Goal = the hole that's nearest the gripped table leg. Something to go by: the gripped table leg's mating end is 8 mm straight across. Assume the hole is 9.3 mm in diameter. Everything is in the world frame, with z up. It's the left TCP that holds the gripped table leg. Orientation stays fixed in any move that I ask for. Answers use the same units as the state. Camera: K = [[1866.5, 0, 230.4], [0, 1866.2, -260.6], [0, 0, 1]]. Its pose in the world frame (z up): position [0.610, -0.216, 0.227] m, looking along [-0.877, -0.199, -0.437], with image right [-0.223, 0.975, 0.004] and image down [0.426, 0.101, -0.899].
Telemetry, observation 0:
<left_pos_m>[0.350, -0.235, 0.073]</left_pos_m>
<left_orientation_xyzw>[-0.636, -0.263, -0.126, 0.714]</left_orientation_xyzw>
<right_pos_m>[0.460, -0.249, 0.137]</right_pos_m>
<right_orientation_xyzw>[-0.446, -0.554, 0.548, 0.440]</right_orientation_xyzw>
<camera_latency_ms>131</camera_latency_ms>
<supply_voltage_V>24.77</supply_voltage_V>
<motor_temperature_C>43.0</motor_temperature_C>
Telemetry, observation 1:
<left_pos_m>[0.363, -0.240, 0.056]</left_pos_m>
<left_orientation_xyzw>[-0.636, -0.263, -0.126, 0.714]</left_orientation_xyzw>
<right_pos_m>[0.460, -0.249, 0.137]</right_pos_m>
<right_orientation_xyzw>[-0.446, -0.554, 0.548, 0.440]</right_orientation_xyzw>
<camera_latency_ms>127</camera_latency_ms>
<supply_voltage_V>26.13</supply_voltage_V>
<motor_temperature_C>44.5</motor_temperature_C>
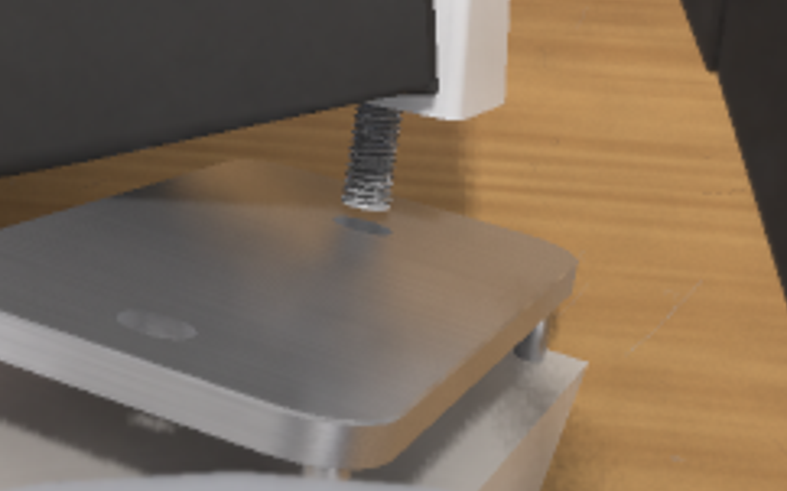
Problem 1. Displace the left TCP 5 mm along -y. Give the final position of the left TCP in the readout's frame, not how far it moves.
[0.363, -0.245, 0.056]
